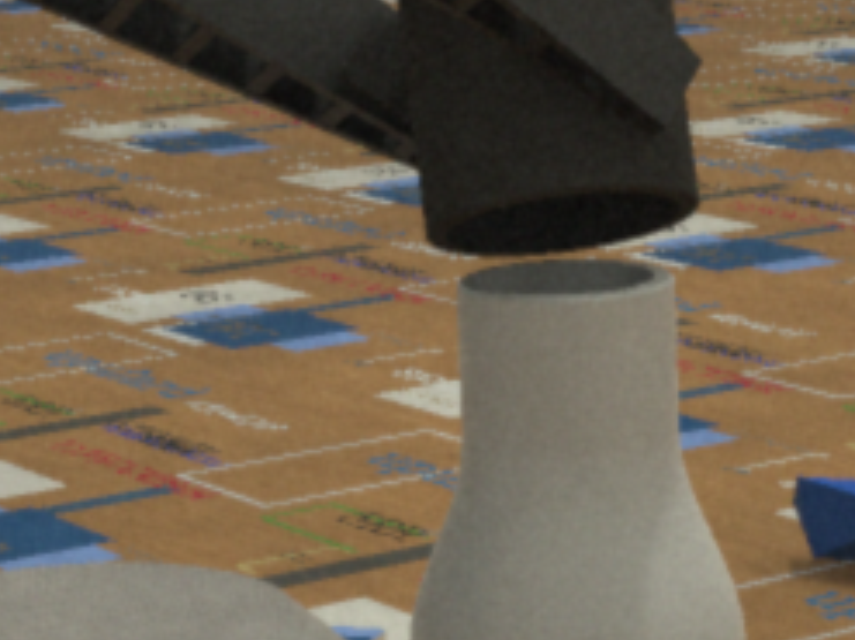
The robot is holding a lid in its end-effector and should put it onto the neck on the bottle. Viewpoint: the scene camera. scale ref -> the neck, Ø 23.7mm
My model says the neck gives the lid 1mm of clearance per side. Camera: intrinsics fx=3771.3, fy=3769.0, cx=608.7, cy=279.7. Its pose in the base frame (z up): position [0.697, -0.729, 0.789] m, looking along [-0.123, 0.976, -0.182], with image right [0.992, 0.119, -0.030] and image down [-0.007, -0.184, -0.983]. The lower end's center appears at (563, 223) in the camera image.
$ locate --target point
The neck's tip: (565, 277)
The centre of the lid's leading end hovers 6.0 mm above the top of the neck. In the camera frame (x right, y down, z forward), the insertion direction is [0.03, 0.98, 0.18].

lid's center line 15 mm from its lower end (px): (546, 90)
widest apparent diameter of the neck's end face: 209 px
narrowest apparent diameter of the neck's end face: 38 px
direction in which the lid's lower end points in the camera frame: [0.13, 0.97, -0.21]
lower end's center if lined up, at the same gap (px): (563, 223)
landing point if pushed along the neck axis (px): (565, 277)
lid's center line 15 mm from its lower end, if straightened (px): (559, 85)

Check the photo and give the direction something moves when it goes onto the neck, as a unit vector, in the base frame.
[0.00, 0.00, -1.00]

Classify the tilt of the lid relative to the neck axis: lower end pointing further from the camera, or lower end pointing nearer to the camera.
nearer

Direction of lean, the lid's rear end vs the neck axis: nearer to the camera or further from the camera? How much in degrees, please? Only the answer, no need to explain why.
further, 23°

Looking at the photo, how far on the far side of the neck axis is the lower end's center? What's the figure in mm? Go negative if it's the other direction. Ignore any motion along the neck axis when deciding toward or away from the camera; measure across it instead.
0.0

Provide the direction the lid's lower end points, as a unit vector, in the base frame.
[0.15, -0.37, -0.92]

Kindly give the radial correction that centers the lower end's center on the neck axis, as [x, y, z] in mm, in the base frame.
[0.0, 0.0, 0.0]

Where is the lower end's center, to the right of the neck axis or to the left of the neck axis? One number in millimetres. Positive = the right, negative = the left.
0.0

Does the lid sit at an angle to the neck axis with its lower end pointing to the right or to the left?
right

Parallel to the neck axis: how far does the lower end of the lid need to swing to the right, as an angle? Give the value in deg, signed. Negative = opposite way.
-5
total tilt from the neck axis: 23°
